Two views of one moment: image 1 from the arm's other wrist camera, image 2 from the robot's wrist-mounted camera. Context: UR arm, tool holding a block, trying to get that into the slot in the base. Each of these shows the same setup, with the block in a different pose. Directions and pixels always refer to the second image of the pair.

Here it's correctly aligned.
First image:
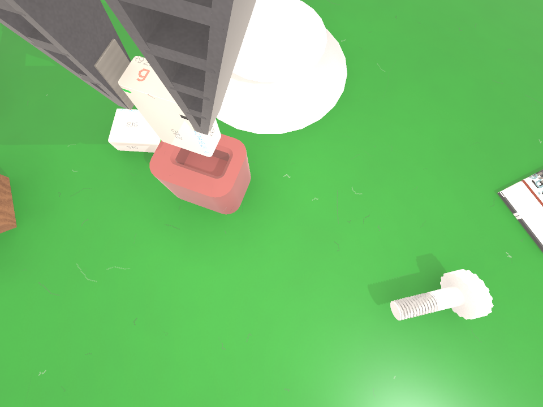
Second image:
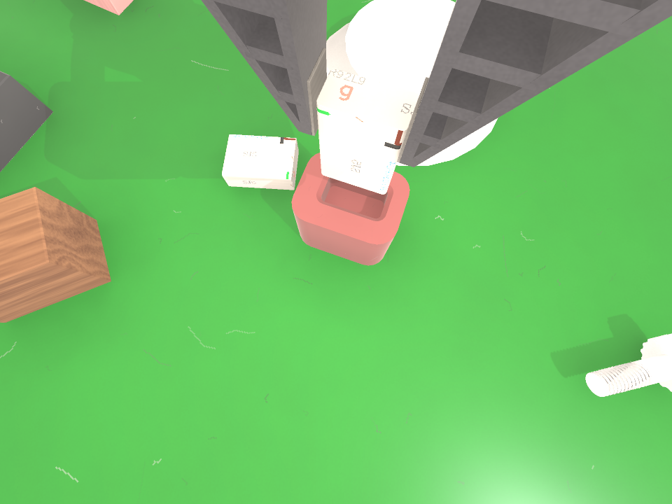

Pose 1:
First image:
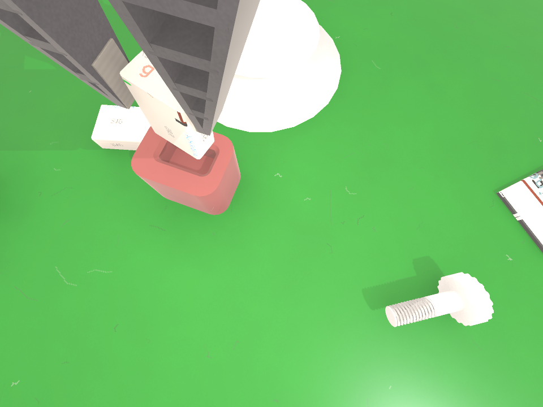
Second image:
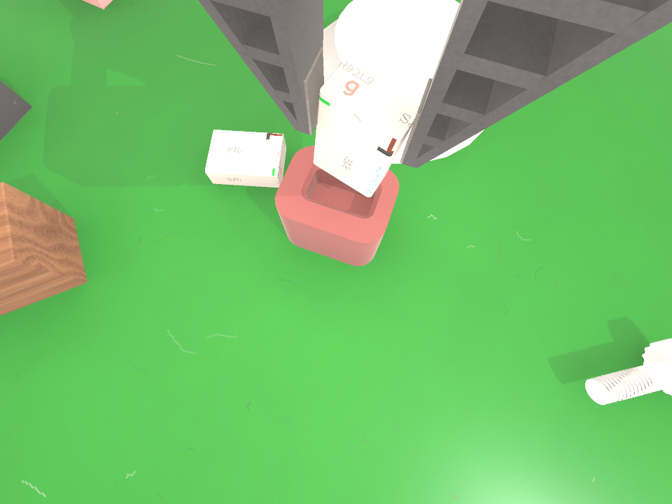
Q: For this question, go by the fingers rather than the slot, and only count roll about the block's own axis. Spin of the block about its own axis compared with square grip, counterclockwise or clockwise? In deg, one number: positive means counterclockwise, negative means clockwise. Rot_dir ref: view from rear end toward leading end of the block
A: -12
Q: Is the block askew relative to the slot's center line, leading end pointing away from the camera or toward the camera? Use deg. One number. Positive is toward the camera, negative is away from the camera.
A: -2
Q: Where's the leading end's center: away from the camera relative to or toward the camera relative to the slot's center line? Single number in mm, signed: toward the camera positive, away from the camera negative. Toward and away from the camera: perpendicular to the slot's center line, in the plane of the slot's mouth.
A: -2.6
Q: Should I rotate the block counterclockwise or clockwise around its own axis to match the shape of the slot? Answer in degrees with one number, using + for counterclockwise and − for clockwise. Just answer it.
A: 12
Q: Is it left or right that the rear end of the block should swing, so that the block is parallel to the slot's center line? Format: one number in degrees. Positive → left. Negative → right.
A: 6
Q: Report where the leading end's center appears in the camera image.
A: (349, 168)

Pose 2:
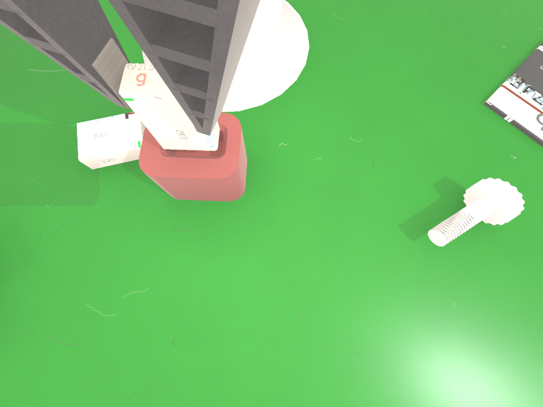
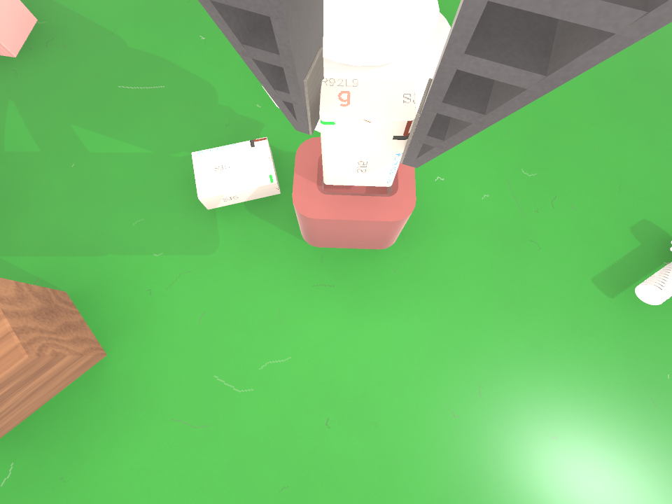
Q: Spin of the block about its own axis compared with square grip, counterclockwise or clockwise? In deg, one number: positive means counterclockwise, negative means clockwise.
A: 18
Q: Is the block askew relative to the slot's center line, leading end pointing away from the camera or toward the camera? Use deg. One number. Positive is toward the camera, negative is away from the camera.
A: 0
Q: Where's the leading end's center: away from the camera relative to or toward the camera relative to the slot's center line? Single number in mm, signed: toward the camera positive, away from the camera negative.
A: 0.7
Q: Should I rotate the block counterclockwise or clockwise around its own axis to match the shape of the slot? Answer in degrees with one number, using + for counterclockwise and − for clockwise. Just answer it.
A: 0
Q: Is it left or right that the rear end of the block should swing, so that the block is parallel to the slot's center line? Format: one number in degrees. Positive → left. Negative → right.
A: 0
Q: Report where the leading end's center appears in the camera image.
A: (358, 170)

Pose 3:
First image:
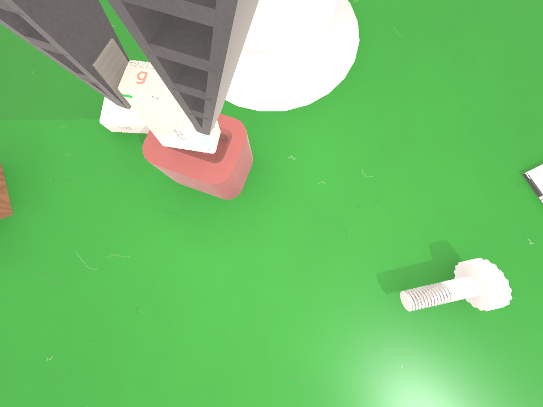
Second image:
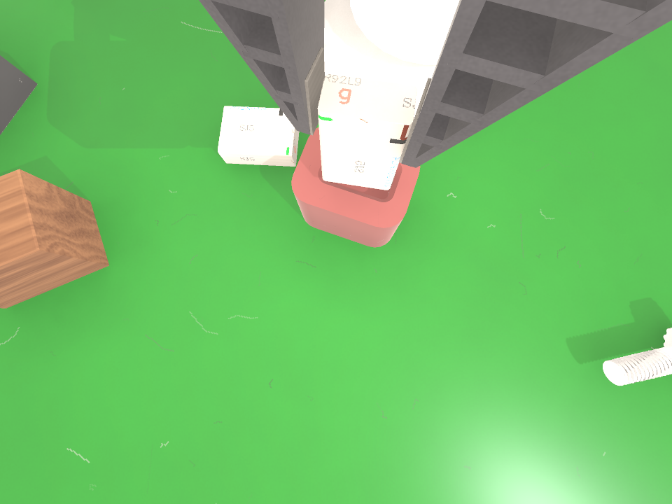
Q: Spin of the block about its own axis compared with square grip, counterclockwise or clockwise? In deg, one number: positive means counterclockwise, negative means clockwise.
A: 10
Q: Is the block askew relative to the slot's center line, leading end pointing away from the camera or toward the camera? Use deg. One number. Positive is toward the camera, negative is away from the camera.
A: 5
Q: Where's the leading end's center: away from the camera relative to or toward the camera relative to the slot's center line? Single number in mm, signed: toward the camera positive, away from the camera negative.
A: 2.5
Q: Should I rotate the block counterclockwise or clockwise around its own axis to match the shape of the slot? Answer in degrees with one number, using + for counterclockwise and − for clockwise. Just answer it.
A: -10
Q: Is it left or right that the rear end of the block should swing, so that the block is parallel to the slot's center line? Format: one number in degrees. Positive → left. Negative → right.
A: 1
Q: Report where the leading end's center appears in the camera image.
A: (358, 170)
